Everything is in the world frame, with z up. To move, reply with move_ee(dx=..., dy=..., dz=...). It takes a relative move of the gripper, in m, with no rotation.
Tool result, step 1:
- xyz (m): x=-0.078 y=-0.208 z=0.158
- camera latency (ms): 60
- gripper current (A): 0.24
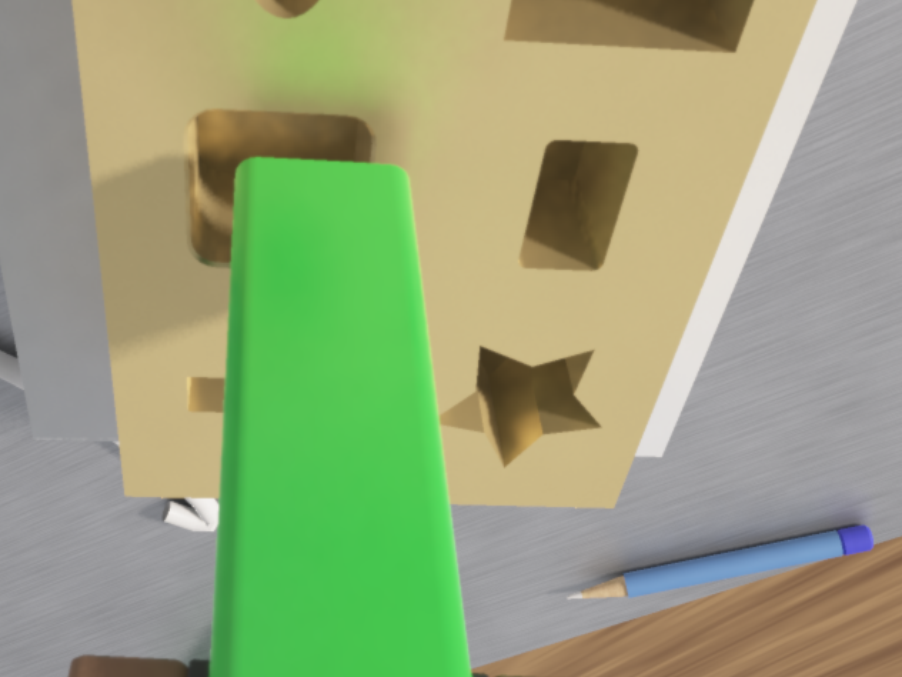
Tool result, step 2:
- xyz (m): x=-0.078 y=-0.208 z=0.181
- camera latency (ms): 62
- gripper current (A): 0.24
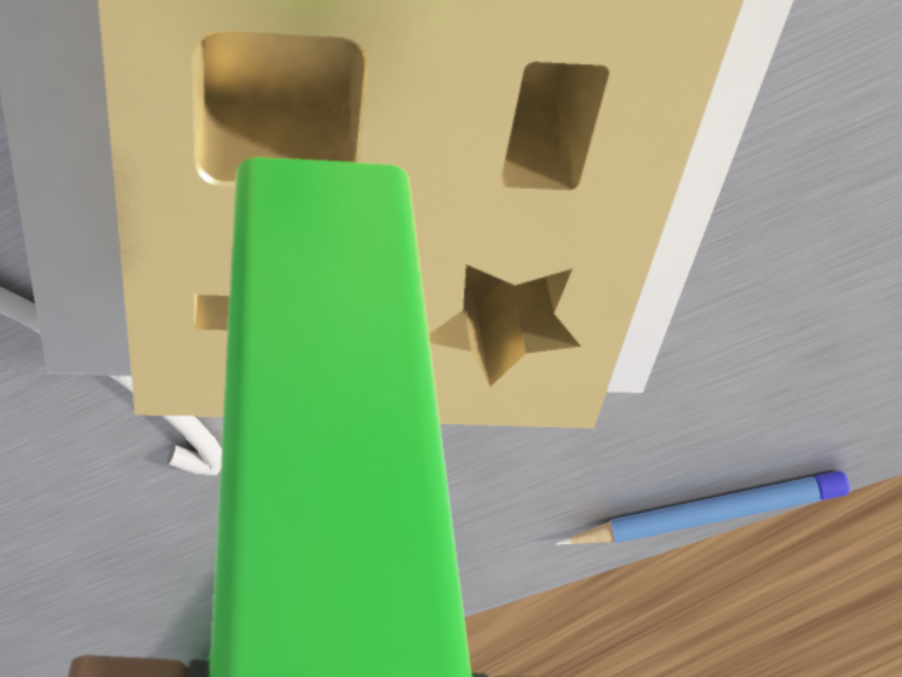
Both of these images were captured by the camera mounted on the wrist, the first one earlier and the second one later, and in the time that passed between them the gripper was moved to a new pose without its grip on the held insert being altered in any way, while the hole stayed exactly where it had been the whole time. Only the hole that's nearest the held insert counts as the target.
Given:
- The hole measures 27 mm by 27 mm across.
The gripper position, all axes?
x=-0.078 y=-0.208 z=0.181

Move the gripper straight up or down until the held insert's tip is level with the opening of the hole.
move_ee(dx=0.000, dy=0.000, dz=-0.032)

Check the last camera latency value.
62 ms
